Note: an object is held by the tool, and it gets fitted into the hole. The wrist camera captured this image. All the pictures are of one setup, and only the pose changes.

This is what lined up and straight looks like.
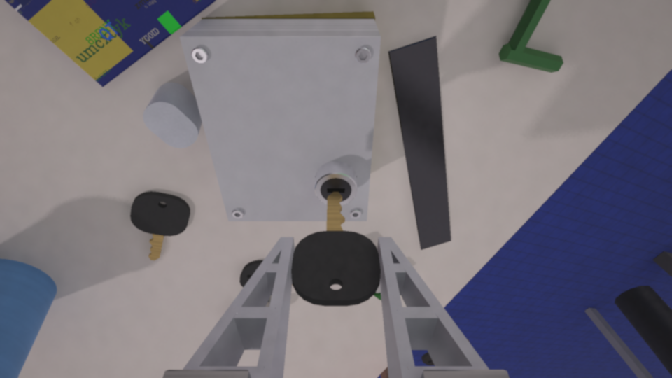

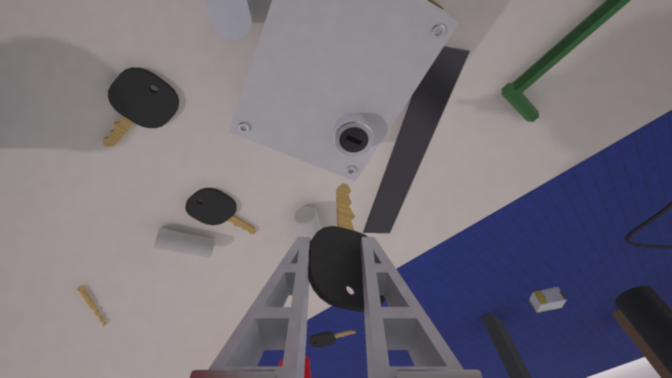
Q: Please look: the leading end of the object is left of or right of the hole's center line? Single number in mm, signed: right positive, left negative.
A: -4.9
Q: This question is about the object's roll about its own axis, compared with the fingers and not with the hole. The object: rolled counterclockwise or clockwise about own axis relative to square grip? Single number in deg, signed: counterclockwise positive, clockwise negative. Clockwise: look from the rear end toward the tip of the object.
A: -25
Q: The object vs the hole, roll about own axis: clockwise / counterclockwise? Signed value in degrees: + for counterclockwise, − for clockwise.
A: 1
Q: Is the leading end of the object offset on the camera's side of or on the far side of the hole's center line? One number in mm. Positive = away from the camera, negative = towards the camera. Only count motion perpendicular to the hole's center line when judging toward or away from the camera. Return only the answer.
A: 6.3
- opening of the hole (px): x=353, y=140
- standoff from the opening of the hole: 23.1 mm

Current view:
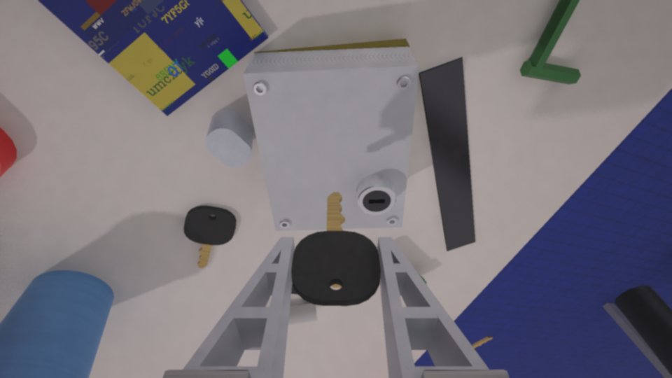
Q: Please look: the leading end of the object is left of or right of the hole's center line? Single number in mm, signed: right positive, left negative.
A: -16.8
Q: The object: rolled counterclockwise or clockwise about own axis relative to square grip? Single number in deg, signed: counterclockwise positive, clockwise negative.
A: 0
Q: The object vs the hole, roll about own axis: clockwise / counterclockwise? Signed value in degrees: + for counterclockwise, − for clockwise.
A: -2
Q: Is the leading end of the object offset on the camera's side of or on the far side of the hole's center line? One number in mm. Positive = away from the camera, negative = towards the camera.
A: -14.7
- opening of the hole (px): x=376, y=201
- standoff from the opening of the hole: 10.7 mm

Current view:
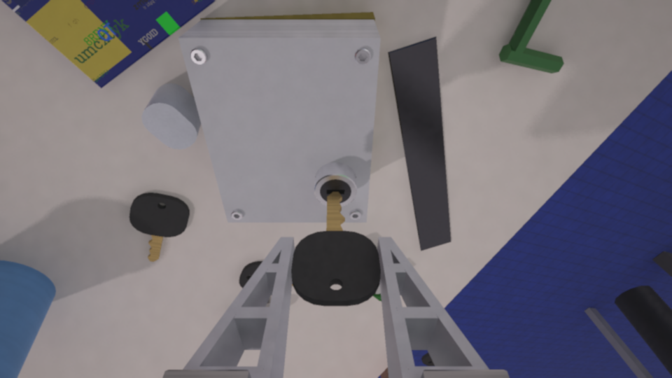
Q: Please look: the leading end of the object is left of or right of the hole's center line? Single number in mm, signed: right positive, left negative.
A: 0.1
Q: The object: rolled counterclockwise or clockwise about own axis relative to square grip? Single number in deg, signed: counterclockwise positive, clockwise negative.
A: 0
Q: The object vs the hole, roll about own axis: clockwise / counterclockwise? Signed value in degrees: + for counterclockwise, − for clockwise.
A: 0
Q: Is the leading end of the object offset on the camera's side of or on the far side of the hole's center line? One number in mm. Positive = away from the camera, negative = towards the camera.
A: -0.1
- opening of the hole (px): x=335, y=191
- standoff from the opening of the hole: 1.3 mm

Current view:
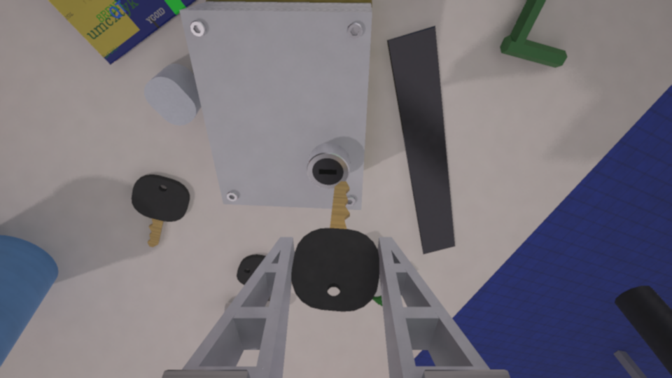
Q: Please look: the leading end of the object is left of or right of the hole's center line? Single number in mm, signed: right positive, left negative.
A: 6.7
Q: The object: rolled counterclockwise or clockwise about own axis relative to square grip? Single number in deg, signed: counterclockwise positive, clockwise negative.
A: 0
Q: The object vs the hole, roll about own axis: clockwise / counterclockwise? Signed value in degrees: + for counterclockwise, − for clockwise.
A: -1
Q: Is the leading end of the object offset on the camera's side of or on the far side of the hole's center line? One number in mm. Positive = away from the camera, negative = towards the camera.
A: 0.4
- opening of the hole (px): x=327, y=171
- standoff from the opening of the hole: 5.8 mm

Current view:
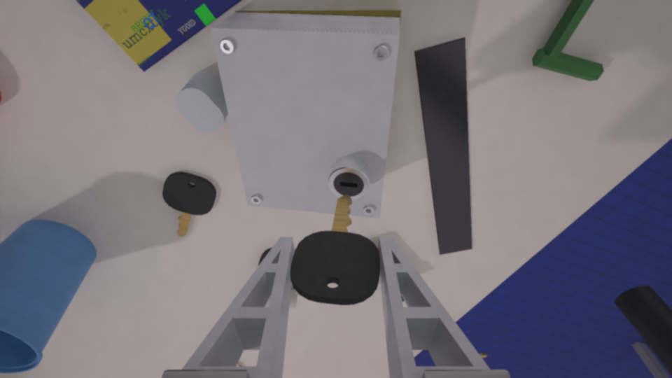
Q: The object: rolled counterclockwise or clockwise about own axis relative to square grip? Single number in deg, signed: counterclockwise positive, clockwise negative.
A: -1
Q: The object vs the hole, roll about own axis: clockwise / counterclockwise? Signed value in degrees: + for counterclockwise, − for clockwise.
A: 0
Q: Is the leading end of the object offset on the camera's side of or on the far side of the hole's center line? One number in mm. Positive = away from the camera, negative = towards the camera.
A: 1.4
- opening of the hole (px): x=348, y=184
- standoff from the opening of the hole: 6.2 mm

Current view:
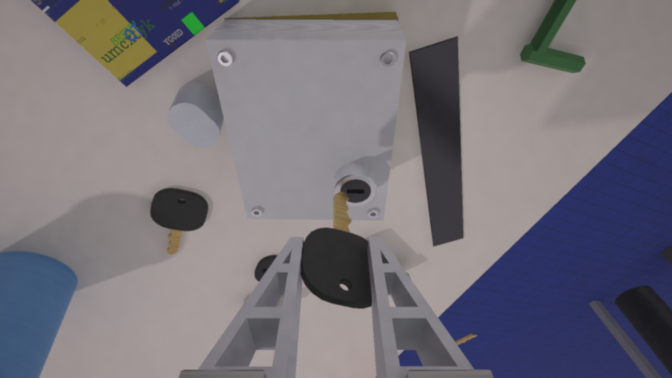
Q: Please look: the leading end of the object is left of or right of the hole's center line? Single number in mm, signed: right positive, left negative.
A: -5.5
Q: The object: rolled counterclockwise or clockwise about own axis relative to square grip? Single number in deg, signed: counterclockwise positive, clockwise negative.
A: -21
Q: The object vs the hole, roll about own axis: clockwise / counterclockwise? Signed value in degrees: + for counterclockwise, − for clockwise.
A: -21
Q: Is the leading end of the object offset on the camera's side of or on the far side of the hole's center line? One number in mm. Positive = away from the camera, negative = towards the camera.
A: -1.5
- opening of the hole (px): x=355, y=191
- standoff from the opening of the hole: 3.0 mm

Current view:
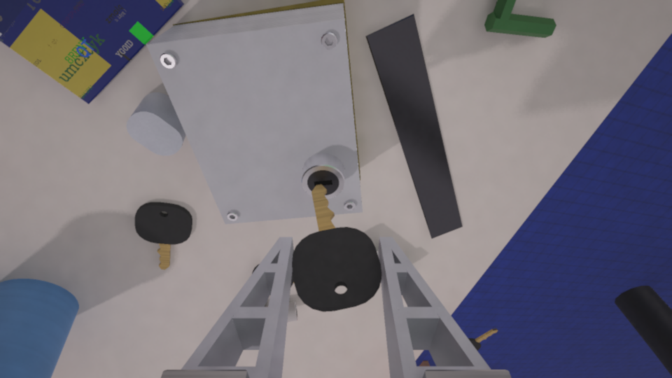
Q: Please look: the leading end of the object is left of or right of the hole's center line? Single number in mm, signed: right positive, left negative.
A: -1.5
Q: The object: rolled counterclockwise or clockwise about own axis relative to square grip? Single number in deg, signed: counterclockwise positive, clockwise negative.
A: 4
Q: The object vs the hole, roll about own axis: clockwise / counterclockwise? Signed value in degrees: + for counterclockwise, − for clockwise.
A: -2
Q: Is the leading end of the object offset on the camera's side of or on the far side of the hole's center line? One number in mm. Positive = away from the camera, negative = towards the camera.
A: -0.1
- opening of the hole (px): x=323, y=183
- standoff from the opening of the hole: 2.3 mm
